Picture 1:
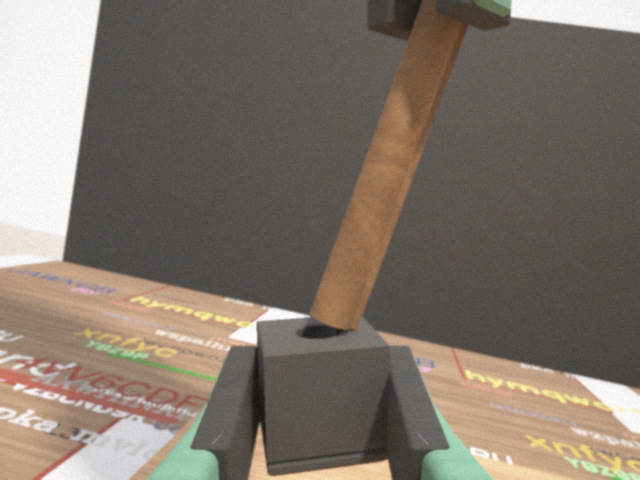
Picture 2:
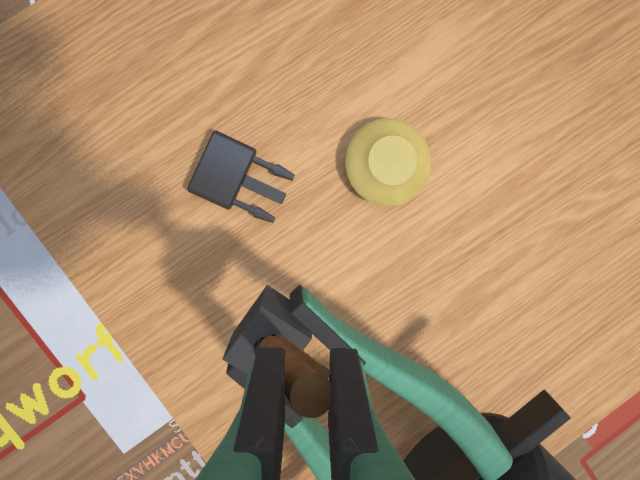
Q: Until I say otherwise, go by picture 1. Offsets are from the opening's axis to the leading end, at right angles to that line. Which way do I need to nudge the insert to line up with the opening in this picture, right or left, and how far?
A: Left, 2.5 mm
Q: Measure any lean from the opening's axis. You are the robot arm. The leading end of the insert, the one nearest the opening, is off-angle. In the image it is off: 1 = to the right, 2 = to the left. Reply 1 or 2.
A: 2
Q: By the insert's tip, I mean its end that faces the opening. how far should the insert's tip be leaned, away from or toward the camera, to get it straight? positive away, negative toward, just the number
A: +5.1°
